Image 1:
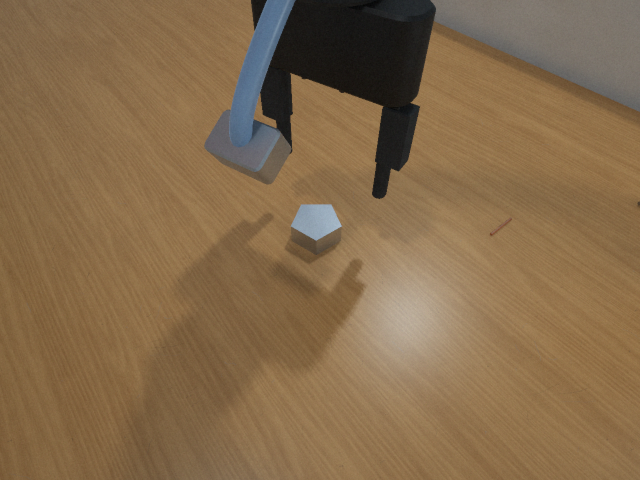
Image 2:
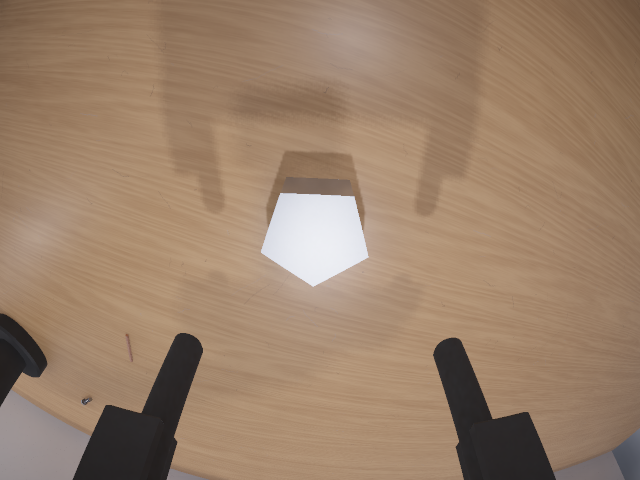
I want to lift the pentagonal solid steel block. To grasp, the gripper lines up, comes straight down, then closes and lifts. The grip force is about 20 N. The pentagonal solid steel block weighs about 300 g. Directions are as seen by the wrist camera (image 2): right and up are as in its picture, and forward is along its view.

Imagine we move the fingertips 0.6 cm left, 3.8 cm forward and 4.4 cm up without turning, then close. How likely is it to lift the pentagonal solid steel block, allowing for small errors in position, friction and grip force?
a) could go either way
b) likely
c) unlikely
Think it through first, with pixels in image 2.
Open fingertips: (214, 237) and (399, 240)
Their height above the table: 1.1 cm
Way in: clear.
The fingers overlap it by 1.2 cm from their tips.
Width at the pads: 4.9 cm
Once gripped, the pads press on it about 5° from head-on.
Weight: about 300 g
Center of mass: (315, 228), 0.7 cm horizontally from the middle of where it's gripped
The pads can hold that.
Answer: b

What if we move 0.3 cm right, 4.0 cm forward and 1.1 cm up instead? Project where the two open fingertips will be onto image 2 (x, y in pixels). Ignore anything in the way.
(232, 301) and (413, 304)

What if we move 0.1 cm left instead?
(199, 345) and (431, 350)

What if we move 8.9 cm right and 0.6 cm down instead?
(420, 361) and (581, 338)

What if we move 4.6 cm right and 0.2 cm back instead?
(315, 353) and (526, 339)

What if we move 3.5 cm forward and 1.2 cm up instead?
(225, 300) and (411, 303)

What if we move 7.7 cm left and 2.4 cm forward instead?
(96, 316) and (254, 335)

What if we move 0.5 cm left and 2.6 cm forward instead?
(211, 328) and (405, 332)
